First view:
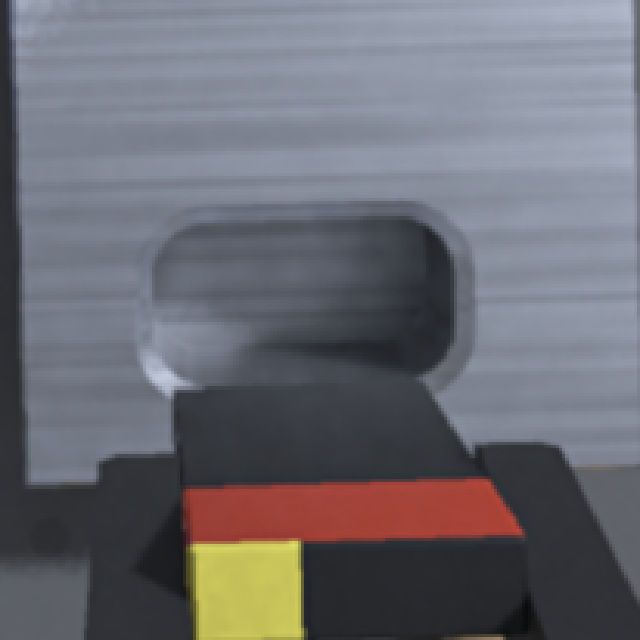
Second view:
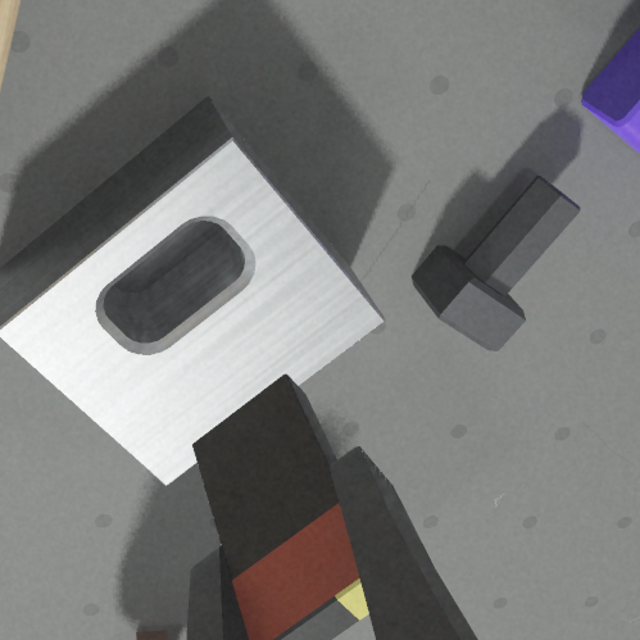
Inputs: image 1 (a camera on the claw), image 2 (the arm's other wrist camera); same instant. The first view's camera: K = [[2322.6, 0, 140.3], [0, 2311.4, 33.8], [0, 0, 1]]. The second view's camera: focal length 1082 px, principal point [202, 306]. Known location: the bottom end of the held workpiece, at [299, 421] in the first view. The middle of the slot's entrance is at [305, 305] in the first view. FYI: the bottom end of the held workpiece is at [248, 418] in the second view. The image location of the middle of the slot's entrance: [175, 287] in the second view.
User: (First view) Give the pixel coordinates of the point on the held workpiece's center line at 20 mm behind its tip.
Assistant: [330, 511]
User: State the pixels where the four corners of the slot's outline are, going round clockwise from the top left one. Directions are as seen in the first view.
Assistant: [150, 226], [455, 216], [459, 383], [155, 393]
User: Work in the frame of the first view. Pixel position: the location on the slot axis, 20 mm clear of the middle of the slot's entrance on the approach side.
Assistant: [330, 356]
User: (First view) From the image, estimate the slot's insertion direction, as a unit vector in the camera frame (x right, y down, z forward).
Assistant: [-0.01, -0.05, 1.00]
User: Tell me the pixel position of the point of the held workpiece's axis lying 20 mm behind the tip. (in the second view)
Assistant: [290, 529]
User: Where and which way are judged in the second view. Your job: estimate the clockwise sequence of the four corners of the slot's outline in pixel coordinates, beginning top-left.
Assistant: [92, 306], [208, 213], [258, 268], [144, 357]
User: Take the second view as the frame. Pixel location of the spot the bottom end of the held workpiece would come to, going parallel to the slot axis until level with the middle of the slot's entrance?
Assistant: [192, 272]
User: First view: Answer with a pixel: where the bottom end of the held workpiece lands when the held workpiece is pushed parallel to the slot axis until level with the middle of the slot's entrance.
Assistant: [258, 308]
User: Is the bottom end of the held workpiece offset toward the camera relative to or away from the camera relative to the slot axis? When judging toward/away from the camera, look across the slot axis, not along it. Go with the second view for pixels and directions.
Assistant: Toward
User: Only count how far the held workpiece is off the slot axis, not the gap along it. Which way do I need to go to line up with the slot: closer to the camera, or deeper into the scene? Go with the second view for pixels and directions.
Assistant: Deeper into the scene.
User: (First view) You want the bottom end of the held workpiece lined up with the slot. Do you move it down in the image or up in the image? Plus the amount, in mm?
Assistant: 0 mm
